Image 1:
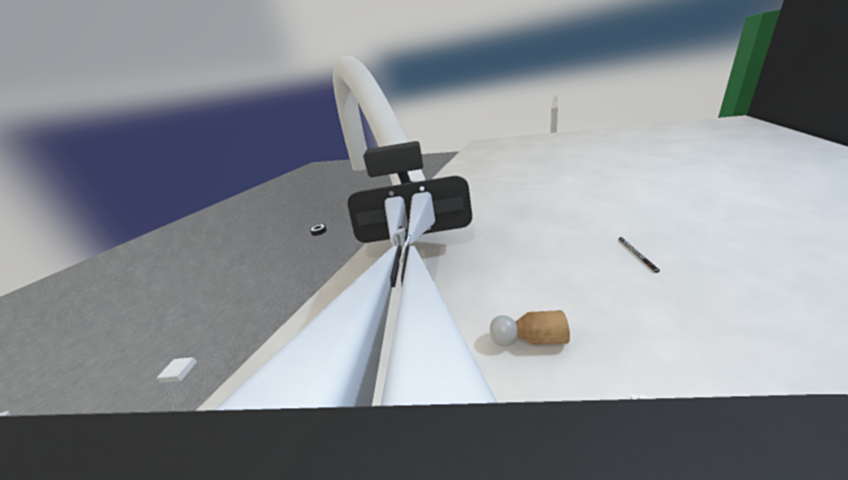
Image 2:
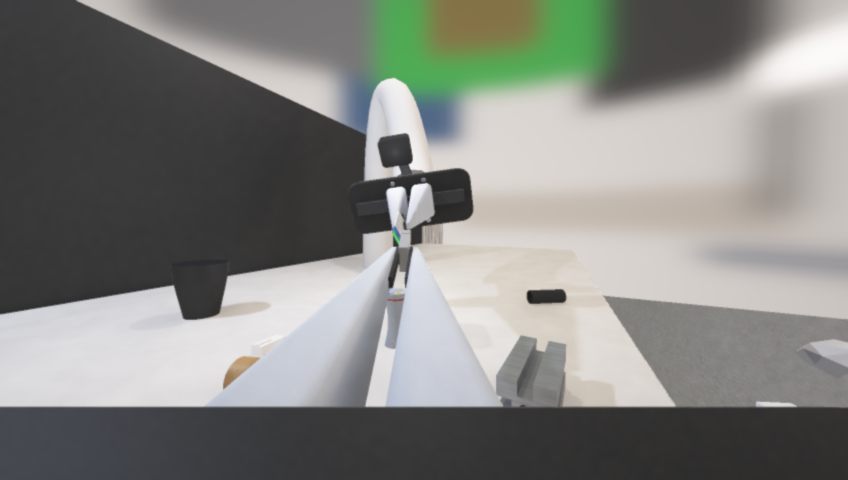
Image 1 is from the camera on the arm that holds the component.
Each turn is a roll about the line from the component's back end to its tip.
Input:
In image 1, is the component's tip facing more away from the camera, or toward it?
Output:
away

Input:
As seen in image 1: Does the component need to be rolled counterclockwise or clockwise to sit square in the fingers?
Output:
counterclockwise

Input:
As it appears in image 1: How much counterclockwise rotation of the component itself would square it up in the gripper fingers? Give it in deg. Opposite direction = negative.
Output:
19.1
